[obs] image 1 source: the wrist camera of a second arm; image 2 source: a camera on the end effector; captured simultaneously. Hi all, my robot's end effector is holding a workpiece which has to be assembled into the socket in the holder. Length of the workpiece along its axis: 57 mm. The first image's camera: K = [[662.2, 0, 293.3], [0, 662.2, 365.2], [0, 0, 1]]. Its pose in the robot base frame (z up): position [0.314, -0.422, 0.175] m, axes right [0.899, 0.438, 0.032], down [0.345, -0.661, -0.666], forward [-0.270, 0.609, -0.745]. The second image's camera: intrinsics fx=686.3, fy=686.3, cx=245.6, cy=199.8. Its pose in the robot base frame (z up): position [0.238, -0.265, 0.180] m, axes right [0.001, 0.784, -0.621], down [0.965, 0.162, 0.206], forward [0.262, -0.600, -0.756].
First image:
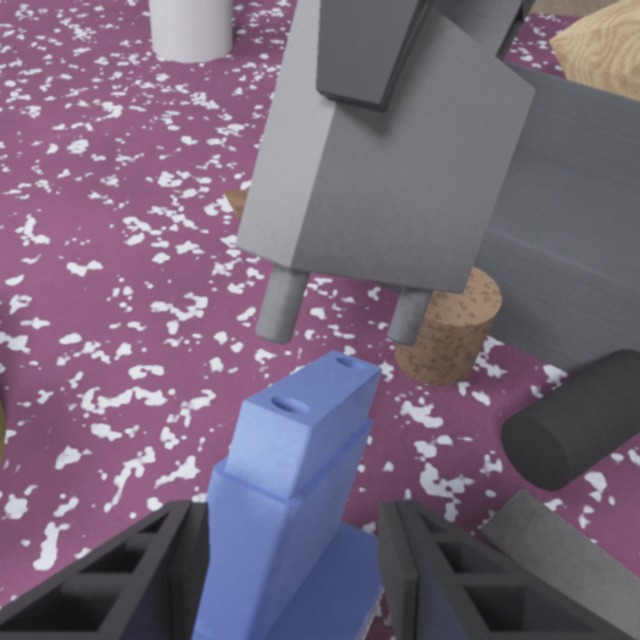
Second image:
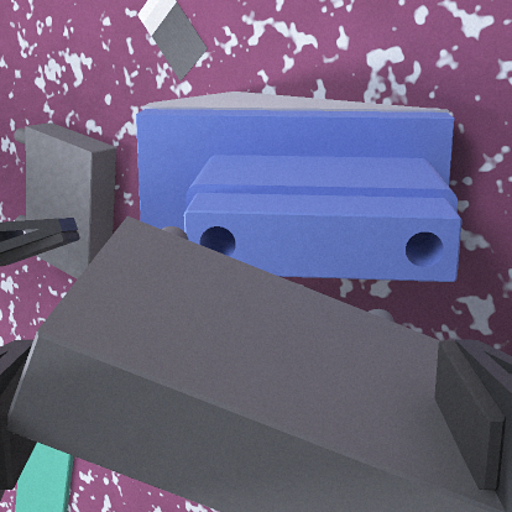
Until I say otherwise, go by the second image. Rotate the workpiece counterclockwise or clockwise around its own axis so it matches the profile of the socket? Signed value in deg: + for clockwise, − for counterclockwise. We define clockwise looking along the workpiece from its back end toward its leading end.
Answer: -22

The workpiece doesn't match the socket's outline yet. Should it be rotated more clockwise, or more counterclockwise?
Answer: It should be rotated more counterclockwise.

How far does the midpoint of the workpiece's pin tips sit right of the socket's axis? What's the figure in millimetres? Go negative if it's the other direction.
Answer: -8

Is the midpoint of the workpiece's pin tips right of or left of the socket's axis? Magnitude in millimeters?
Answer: 8 mm left

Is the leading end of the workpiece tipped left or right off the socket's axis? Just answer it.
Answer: Left

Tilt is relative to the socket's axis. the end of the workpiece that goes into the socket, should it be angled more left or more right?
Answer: right

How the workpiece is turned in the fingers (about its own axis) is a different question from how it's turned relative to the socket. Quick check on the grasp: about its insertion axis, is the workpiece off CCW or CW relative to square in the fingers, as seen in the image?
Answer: CW

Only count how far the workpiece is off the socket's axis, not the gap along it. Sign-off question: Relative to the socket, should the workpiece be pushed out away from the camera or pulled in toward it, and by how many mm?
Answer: In toward the camera, 3 mm

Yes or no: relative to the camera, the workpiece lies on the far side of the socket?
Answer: Yes
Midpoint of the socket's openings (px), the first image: (324, 381)
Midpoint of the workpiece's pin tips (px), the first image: (344, 340)
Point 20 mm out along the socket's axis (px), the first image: (352, 292)
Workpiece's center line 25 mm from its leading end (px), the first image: (383, 214)
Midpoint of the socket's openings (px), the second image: (319, 246)
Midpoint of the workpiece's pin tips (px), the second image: (275, 282)
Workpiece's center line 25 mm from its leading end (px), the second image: (273, 343)
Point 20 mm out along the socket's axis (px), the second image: (321, 283)
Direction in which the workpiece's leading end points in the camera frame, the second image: [0.05, -0.26, 0.96]
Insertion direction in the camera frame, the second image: [0.09, -0.26, 0.96]
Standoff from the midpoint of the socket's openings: 12 mm
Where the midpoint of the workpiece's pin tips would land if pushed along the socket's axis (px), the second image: (278, 260)
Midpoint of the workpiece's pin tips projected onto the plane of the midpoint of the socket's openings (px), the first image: (326, 395)
